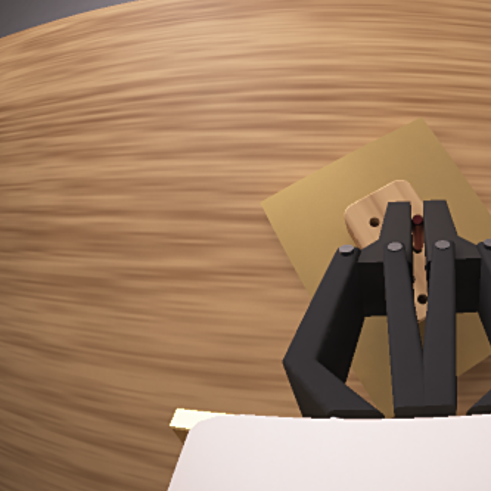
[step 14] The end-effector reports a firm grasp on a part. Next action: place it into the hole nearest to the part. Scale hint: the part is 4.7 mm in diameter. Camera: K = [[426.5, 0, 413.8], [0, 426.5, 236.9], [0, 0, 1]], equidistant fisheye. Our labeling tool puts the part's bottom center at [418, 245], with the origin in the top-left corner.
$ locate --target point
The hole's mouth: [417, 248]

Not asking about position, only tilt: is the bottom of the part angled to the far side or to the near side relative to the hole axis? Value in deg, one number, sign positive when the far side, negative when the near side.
-2
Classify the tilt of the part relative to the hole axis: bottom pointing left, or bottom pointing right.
Right
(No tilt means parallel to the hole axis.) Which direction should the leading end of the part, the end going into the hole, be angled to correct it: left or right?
left
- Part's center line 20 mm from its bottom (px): [418, 229]
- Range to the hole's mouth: 19.7 cm
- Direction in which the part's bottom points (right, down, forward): [0.02, 0.33, 0.94]
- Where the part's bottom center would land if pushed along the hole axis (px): [417, 248]
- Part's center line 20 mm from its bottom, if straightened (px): [423, 232]
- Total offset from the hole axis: 0.0000 m
